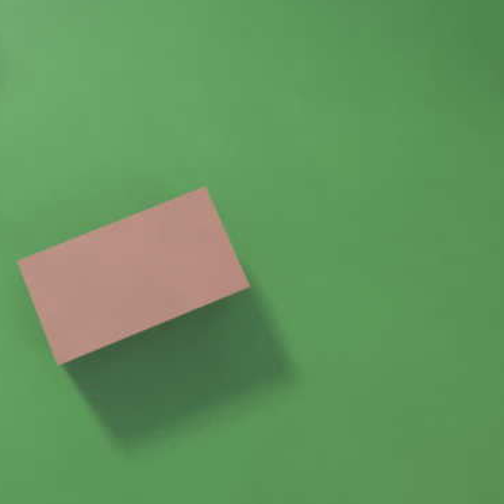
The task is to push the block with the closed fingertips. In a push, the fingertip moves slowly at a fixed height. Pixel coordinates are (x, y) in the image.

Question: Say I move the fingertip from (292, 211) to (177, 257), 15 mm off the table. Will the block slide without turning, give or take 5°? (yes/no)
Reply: yes

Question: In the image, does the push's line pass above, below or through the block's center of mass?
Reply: Through it

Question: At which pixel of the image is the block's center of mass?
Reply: (129, 277)
